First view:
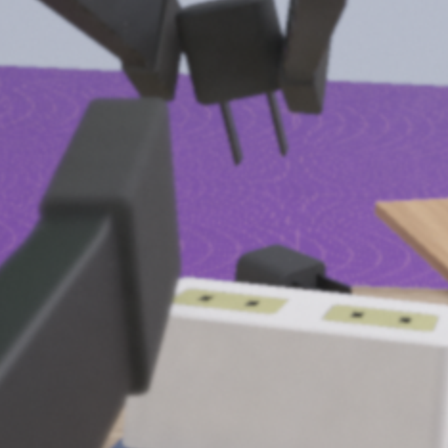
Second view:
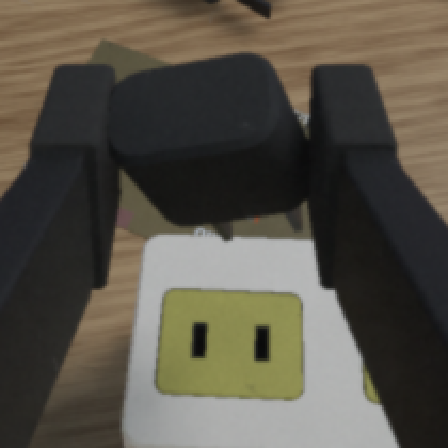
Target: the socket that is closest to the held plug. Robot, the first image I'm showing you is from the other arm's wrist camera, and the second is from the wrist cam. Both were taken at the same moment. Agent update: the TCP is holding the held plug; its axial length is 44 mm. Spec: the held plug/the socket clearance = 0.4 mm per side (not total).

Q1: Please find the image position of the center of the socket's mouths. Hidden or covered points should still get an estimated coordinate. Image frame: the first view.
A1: (229, 300)
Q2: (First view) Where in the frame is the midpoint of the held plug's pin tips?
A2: (262, 158)
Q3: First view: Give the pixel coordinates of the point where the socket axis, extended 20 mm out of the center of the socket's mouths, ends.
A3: (235, 225)
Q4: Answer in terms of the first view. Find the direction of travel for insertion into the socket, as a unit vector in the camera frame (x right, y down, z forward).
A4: [-0.09, 1.00, 0.01]
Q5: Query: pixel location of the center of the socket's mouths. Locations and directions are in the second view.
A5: (230, 341)
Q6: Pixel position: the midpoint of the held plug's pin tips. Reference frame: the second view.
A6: (263, 220)
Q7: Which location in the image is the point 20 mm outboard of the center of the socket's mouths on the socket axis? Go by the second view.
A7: (231, 289)
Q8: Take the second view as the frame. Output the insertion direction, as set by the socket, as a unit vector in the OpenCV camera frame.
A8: [0.00, 0.71, 0.70]
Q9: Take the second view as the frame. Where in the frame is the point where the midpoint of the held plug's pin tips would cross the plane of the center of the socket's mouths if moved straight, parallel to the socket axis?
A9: (256, 329)
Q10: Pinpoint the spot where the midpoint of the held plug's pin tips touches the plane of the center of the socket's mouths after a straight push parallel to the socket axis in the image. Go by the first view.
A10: (250, 300)
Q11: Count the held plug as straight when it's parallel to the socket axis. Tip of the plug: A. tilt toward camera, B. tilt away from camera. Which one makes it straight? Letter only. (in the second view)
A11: A
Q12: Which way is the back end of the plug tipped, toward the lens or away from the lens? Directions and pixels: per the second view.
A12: Toward the lens
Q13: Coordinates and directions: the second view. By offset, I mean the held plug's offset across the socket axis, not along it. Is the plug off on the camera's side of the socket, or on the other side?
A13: the other side
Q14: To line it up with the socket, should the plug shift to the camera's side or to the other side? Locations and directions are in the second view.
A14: the camera's side
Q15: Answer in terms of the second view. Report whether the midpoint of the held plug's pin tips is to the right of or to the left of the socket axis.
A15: Right
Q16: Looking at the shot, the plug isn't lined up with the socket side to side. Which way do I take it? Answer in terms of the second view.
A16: Left
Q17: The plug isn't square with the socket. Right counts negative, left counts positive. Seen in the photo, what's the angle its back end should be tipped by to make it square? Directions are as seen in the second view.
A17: -15.7°
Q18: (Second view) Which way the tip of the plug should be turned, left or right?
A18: It should be turned to the left.
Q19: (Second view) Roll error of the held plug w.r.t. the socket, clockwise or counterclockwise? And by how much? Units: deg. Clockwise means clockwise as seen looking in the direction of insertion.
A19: 2.8° counterclockwise
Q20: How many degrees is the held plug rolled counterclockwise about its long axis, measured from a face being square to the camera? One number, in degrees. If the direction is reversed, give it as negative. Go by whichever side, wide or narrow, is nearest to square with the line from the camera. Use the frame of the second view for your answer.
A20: -27.5
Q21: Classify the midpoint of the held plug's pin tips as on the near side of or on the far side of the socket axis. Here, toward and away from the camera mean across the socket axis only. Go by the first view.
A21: Far side
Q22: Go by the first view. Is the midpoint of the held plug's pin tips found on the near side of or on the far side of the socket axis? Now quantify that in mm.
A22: 1.8 mm to the far side
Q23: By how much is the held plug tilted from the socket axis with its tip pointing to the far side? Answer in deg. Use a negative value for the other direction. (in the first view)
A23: 9.5
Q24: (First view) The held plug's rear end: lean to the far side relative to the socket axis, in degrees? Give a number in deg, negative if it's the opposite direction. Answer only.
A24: -9.5
